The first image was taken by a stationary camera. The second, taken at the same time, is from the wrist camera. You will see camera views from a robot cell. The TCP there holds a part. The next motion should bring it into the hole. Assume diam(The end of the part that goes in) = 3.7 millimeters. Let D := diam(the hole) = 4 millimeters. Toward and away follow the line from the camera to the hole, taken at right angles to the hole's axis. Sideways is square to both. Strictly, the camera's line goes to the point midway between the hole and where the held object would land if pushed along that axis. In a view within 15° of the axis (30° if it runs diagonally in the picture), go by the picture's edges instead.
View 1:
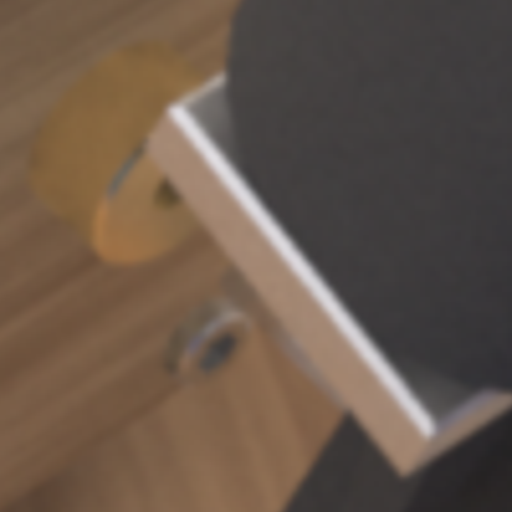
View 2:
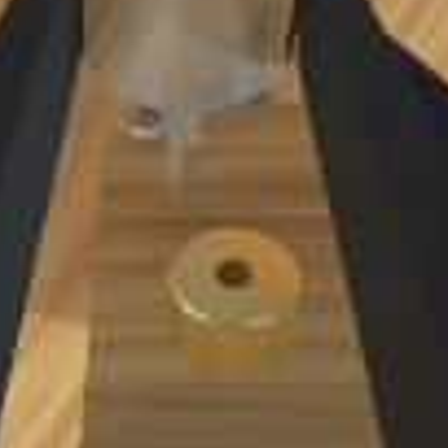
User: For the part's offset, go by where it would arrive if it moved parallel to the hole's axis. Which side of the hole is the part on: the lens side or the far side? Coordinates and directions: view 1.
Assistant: the far side
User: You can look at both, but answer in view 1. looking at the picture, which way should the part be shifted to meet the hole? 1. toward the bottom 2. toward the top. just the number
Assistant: 2
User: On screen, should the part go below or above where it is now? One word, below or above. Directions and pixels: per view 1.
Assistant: above
